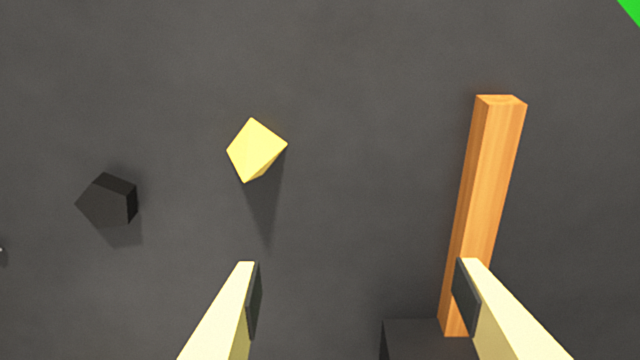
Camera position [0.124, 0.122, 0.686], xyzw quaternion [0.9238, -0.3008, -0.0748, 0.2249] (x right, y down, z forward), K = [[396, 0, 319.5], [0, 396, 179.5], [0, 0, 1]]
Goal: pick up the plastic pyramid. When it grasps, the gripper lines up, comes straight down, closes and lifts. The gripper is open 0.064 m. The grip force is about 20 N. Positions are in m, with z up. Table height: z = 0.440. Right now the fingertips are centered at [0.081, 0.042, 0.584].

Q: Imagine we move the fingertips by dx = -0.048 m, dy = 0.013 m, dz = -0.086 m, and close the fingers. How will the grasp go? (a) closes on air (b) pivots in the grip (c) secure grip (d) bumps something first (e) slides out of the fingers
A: a

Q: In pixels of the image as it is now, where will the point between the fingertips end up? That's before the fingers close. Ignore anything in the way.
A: [257, 194]
